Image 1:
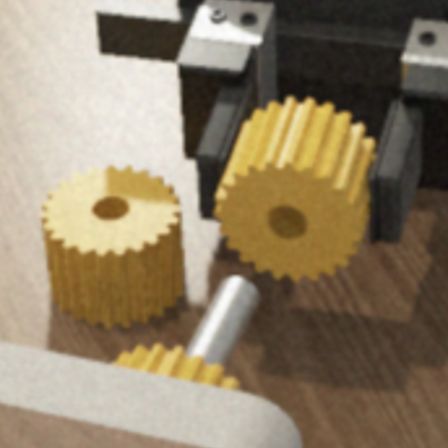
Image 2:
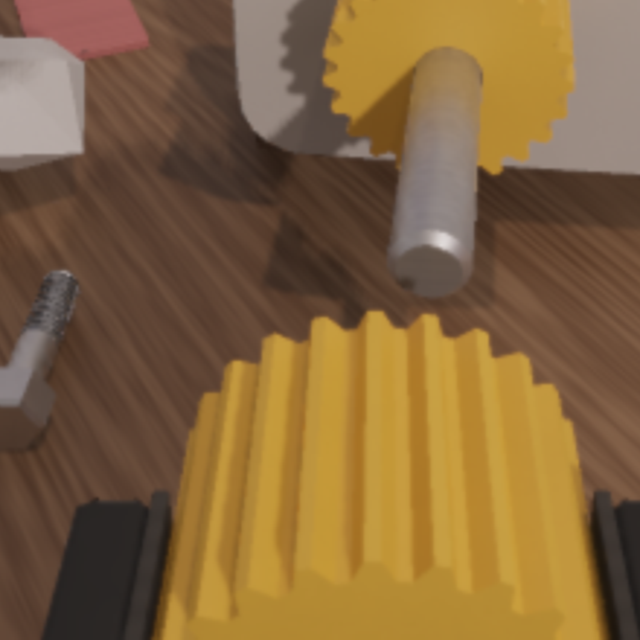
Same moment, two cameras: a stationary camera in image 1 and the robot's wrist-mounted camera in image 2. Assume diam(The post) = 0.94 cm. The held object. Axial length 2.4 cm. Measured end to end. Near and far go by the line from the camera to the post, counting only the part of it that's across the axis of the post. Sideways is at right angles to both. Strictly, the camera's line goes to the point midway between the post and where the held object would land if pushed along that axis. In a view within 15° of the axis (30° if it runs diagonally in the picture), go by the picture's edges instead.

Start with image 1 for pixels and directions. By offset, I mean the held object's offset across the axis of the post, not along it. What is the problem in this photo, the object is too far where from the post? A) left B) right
B

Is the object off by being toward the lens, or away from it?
Toward the lens, 1 mm.

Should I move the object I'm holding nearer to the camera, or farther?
I should move it farther.

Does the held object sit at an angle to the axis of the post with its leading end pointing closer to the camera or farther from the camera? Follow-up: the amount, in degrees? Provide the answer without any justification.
2.1° closer

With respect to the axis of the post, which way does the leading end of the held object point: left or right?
Right

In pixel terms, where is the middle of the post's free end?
(241, 290)

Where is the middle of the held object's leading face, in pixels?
(287, 222)

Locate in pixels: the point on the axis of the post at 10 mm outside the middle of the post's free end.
(255, 262)

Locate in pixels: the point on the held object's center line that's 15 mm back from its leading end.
(301, 182)

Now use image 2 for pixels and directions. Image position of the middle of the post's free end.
(429, 271)

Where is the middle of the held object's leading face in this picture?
(381, 458)

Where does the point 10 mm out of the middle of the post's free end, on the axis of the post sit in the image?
(422, 338)

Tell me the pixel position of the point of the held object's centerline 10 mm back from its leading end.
(381, 557)

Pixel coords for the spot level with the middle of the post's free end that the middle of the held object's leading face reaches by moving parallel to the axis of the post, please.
(404, 268)

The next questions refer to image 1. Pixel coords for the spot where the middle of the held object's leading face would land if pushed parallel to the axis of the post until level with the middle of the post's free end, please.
(252, 292)

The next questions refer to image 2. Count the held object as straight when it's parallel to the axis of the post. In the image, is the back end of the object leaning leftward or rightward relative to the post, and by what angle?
Rightward, 5.8°

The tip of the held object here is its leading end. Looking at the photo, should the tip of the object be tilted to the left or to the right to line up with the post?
To the right.

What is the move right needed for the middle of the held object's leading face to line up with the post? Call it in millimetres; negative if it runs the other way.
+3

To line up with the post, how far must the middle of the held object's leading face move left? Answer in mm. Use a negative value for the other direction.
-3
